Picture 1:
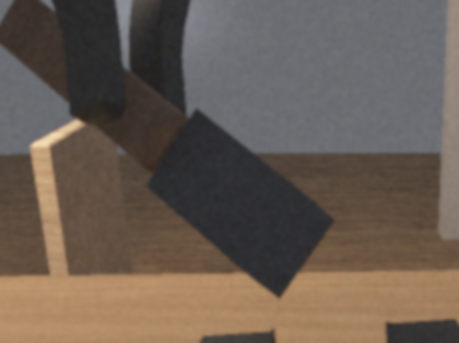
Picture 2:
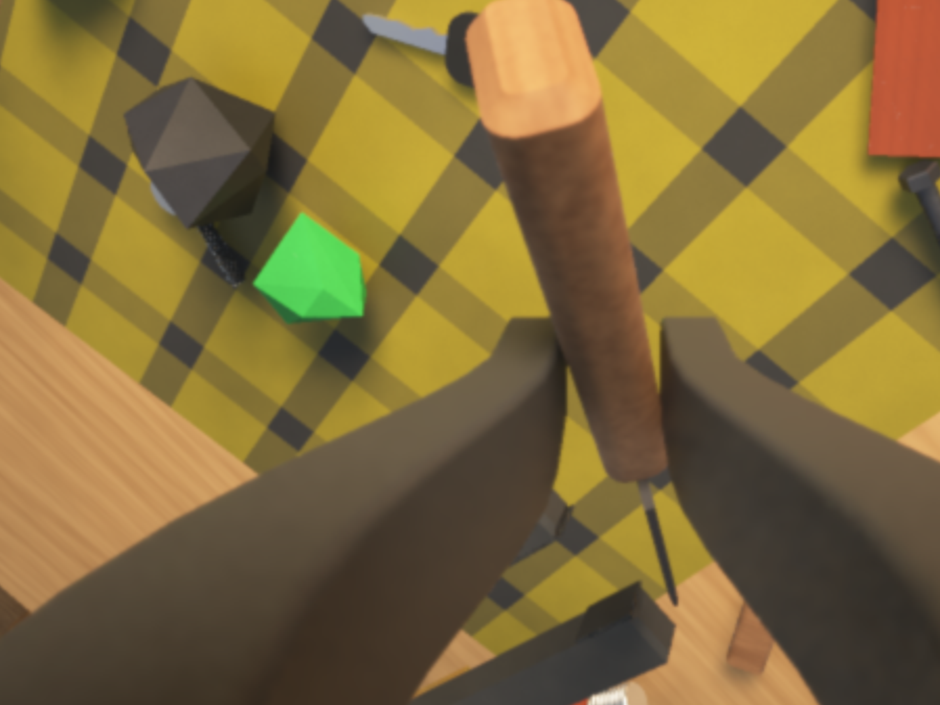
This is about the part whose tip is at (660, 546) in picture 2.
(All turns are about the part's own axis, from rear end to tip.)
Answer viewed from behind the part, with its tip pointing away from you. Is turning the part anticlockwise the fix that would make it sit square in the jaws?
No

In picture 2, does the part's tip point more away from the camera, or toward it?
Away

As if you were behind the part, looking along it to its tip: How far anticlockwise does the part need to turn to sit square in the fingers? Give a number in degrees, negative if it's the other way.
-13

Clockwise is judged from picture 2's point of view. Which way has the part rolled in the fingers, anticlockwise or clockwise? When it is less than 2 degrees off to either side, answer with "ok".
Anticlockwise

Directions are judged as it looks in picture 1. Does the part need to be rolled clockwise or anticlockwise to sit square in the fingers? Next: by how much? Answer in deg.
Anticlockwise, 13 degrees
